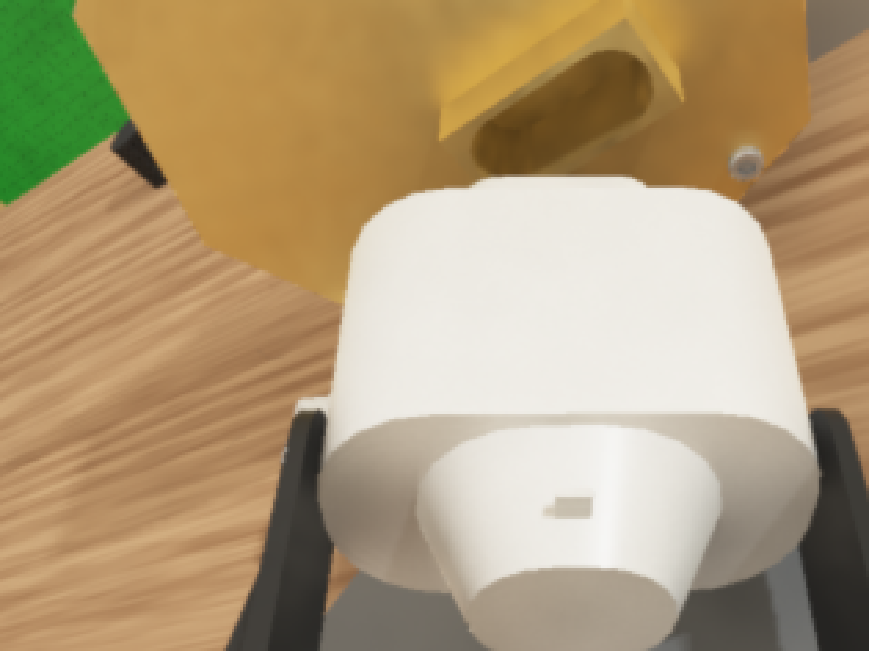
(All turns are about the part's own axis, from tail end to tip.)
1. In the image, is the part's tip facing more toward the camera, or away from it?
away
